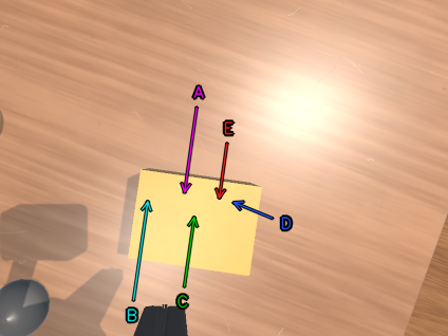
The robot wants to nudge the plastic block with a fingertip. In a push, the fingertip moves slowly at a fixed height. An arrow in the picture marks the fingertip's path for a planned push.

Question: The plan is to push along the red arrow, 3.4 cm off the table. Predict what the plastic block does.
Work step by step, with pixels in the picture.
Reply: The push goes from (227, 143) to (219, 197).
In the picture, it goes mostly down.
The center of mass is at (194, 216).
The push's line passes right of the center of mass.
Pushing down, right of the center of mass, turns it clockwise.
Answer: It slides, and turns clockwise by about 10° (seen from above).
